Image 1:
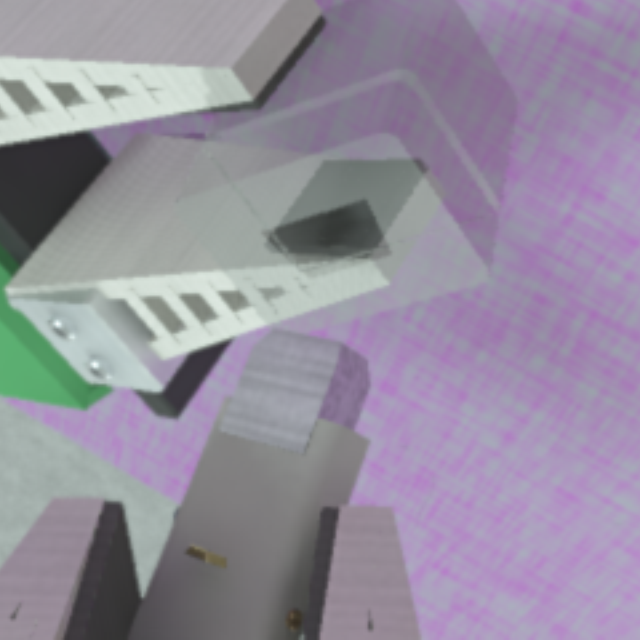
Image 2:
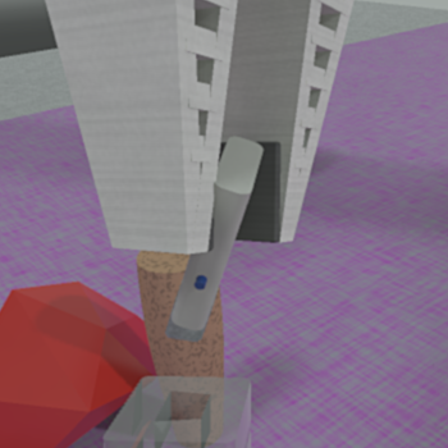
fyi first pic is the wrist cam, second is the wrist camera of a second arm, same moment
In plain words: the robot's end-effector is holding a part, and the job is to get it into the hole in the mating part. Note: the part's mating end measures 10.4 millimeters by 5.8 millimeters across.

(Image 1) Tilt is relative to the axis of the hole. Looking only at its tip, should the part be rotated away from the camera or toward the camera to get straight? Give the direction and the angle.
Away from the camera, 31°
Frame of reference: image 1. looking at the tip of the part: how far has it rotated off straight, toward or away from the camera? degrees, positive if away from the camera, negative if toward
-31°
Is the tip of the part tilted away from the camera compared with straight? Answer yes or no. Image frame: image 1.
no
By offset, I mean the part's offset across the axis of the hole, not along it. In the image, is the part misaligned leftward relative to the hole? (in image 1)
No
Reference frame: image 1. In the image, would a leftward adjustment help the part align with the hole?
Yes
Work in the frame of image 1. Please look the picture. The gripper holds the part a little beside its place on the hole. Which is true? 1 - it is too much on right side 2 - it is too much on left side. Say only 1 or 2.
1
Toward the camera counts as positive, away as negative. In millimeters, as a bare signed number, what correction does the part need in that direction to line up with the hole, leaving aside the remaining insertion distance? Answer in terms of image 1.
-1
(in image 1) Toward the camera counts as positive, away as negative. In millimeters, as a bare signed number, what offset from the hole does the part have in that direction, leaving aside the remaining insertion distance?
1
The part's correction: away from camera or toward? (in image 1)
Away from the camera.
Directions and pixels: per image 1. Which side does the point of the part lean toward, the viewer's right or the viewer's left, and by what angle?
The viewer's right, 5°
